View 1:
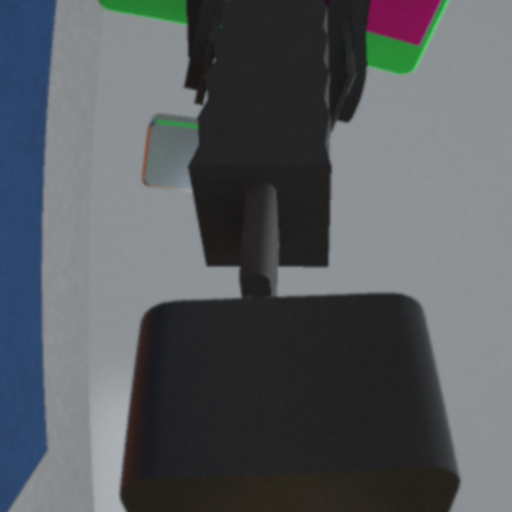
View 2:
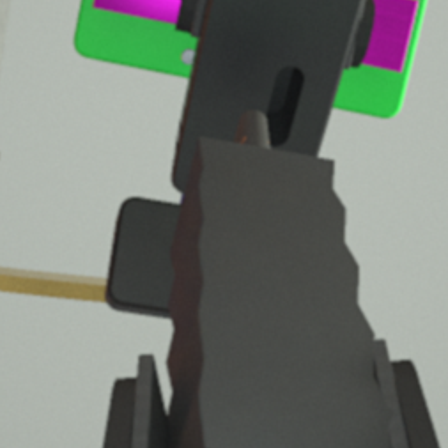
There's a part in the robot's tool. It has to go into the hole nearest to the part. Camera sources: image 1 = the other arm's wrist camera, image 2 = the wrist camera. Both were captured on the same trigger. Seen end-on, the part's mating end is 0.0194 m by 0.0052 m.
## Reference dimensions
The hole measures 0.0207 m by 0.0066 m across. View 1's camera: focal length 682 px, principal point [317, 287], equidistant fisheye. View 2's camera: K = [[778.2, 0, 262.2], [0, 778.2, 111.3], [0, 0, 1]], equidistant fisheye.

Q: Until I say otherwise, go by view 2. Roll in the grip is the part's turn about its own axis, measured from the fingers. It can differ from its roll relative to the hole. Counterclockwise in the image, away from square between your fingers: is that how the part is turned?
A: No
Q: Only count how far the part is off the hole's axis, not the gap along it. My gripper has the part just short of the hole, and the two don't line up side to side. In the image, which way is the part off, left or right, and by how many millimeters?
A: Left, 9.0 mm
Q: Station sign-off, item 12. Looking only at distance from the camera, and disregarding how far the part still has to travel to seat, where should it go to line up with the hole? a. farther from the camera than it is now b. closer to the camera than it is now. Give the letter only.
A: a
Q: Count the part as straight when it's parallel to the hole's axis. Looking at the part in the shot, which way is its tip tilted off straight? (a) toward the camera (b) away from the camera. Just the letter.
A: a
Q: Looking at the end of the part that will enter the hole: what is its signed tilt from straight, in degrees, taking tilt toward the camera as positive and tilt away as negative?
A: 8°
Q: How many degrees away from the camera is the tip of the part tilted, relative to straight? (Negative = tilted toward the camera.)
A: -8°
